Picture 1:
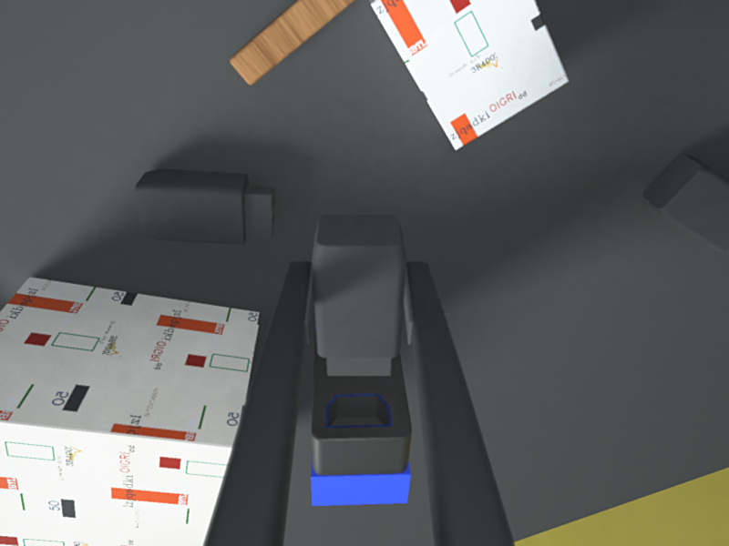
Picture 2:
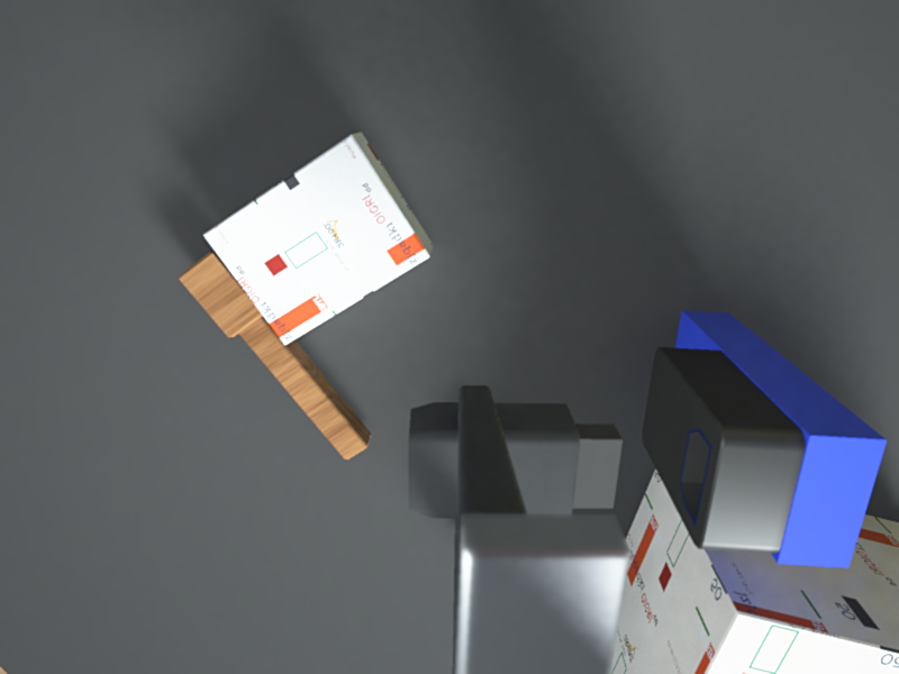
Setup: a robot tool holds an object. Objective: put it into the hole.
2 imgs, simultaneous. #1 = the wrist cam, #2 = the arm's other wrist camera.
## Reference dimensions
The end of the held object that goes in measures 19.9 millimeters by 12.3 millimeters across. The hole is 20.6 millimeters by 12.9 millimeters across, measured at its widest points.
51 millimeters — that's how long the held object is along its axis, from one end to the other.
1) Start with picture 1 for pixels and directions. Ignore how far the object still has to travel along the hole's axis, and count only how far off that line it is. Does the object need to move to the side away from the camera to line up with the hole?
No
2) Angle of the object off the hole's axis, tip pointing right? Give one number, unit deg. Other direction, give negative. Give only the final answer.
1
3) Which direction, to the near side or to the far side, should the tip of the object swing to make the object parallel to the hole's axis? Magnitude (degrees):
Near side, 3°
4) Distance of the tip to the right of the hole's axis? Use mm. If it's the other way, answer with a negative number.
0
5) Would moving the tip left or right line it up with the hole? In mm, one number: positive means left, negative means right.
0
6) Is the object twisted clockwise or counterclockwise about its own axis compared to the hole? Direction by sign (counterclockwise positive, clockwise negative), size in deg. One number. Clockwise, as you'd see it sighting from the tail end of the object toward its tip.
-3
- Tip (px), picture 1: (358,362)
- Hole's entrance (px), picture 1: (358,410)
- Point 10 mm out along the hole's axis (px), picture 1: (358,389)
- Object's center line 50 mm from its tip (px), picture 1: (358,233)
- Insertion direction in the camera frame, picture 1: [-0.02, 0.84, 0.55]
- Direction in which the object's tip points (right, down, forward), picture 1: [0.00, 0.81, 0.59]
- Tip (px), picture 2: (611,460)
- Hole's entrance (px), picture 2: (693,471)
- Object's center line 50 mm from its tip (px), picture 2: (415,459)
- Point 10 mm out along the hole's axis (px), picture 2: (653,469)
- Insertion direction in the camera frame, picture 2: [1.00, 0.05, -0.02]
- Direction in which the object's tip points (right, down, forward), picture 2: [1.00, 0.01, 0.02]
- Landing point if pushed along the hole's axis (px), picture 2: (689,465)
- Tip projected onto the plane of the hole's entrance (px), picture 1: (357,403)
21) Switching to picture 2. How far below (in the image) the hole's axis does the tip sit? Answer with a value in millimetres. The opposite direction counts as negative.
-1
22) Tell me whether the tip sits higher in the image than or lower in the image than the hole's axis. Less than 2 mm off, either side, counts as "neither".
neither
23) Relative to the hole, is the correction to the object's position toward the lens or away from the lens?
Toward the lens
